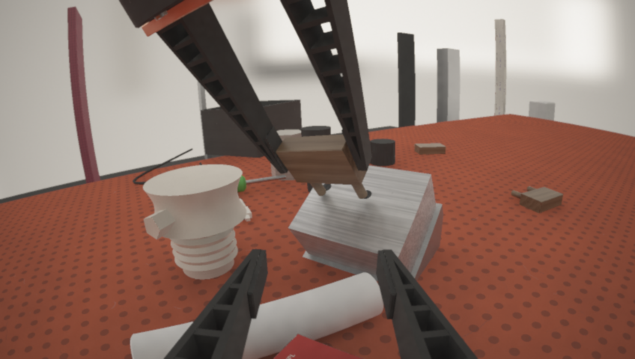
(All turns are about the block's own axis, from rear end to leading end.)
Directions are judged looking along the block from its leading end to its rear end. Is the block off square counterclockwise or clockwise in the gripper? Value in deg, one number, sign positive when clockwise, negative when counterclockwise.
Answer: -6
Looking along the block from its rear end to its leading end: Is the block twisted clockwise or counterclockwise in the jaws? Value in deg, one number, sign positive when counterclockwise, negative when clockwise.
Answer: -6
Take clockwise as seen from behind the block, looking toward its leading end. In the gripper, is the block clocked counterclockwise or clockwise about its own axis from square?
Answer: clockwise
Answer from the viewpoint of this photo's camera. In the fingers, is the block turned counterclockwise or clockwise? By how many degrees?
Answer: clockwise, 6 degrees
